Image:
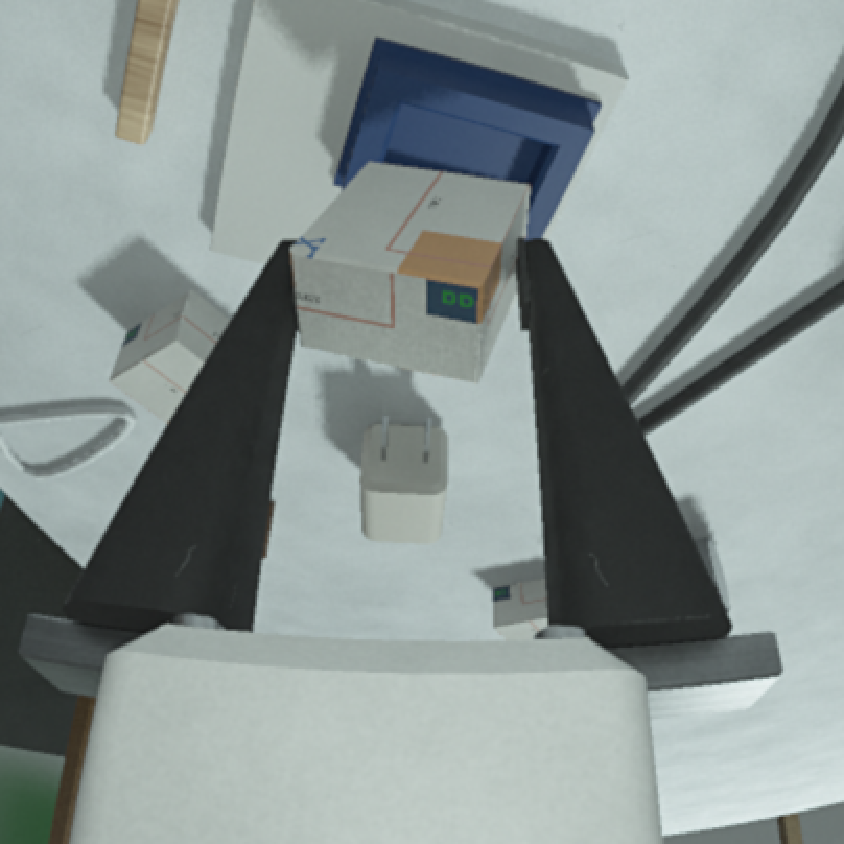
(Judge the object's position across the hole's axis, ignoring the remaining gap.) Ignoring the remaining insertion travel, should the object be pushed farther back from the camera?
Yes.
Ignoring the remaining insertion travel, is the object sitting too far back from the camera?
No.
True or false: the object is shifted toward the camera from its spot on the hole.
True
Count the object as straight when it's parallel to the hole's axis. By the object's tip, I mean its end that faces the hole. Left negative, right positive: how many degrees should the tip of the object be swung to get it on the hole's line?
-16°
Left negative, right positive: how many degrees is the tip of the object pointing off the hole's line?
16°
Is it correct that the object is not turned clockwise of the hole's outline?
Yes
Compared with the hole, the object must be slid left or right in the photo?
Right
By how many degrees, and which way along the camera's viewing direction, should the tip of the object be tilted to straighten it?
10° toward the camera
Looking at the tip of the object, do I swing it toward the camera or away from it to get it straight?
Toward
